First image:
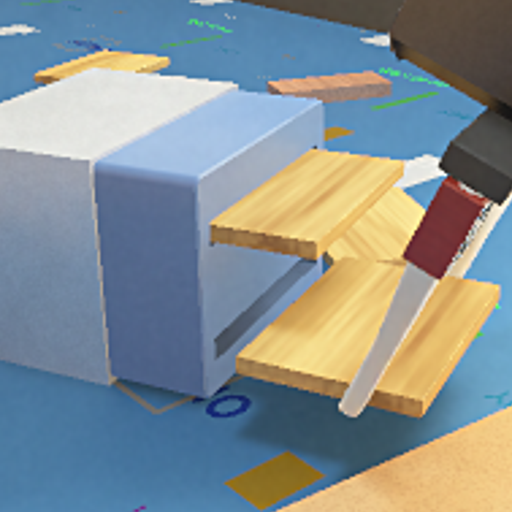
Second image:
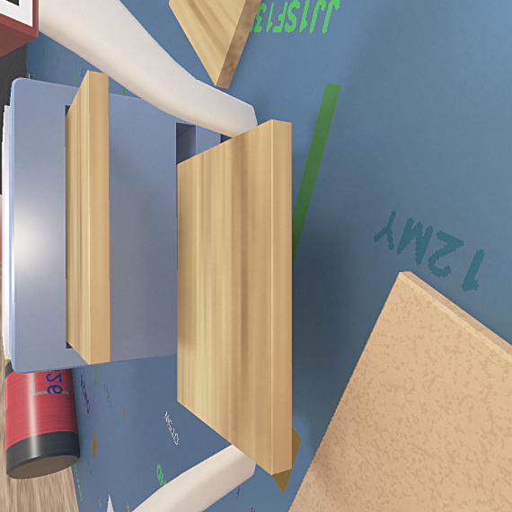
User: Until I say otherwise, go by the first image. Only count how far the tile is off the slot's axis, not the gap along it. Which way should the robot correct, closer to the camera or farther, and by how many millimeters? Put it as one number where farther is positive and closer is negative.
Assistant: +15.6 mm

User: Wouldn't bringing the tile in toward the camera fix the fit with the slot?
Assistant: No

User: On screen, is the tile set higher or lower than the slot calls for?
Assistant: lower
